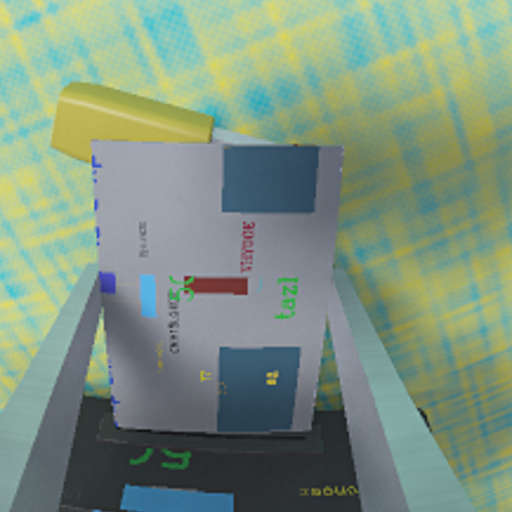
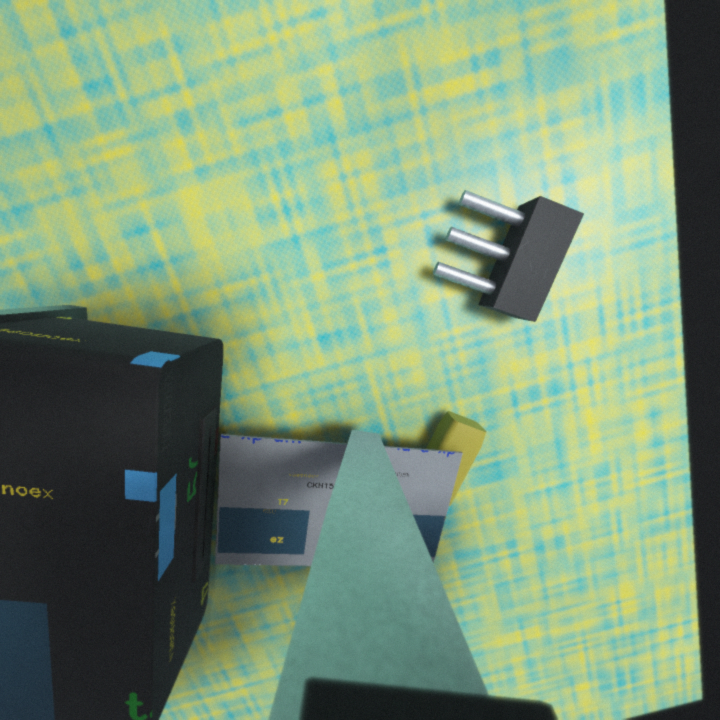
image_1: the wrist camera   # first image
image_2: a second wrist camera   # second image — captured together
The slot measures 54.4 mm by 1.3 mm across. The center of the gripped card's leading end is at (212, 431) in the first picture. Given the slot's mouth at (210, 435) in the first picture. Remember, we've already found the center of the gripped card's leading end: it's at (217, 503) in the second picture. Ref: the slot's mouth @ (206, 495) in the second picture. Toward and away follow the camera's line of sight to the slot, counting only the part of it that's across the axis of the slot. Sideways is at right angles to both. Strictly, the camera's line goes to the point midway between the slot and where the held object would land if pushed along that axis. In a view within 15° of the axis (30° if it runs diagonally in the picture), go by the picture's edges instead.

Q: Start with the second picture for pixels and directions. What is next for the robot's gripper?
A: Tilt the gripped card's rear end 3 degrees toward the bottom of the picture and 4 degrees to the near side, pivoting on its tip. Twist it 3 degrees clockwise, as seen from its rear end. Shift the gripped card 1.9 mm toward the top of the picture and 1.1 mm to the far side. Then guide it straight in.
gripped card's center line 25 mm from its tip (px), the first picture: (213, 368)
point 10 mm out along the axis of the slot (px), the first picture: (210, 415)
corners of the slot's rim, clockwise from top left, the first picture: (119, 425), (302, 436), (302, 439), (118, 429)
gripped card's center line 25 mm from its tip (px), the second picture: (289, 506)
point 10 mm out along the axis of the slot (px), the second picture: (234, 498)
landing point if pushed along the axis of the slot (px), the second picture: (203, 501)
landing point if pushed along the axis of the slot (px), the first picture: (212, 441)
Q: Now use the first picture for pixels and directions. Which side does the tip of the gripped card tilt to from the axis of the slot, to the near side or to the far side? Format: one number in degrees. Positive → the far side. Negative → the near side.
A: -5
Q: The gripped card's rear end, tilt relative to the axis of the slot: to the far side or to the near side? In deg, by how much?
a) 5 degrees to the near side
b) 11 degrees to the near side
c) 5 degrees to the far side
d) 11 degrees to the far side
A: c
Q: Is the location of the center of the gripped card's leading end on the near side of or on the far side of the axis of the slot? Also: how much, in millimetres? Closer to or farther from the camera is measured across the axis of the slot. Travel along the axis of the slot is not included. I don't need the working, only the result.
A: 2.1 mm to the near side
